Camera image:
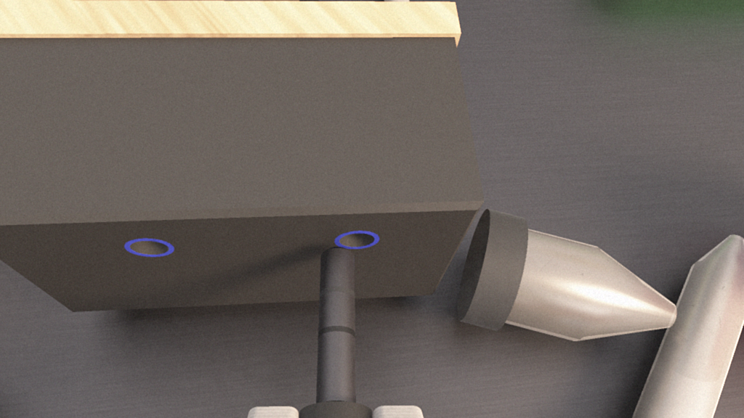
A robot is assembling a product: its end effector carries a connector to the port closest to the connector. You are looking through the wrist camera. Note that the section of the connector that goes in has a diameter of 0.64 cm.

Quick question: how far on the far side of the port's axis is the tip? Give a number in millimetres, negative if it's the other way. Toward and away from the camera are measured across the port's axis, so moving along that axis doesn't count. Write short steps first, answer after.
Tip at (337, 253), port at (357, 240)
Gap along the axis ≈ 2.1 mm
Pushed straight in, it lands at (337, 242)
Its miss has a component of 1.3 px farther from the camera
Scale that way ≈ 2.06 px/mm
Offset = 1.3 / 2.06 = 0.6 mm
Answer: +0.6
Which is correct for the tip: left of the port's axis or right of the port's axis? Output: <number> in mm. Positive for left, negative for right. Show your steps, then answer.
Tip at (337, 253), port at (357, 240)
Gap along the axis ≈ 2.1 mm
Pushed straight in, it lands at (337, 242)
Its miss has a component of 20.1 px left
Scale that way ≈ 5.24 px/mm
Offset = 20.1 / 5.24 = 3.8 mm
Answer: +3.8
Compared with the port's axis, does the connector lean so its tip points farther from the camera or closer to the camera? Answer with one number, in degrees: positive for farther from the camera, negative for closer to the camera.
+11
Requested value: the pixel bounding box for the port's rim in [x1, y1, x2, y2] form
[339, 232, 374, 247]
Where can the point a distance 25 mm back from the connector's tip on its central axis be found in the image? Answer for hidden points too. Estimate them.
(336, 382)
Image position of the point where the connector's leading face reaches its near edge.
(337, 246)
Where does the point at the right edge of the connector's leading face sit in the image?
(349, 252)
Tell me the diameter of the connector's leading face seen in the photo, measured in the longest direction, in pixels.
23 px
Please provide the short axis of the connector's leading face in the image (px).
13 px
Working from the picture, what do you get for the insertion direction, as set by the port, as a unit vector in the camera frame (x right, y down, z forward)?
[-0.07, -0.89, 0.44]
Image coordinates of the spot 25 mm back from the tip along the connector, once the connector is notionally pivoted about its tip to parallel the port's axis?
(344, 389)
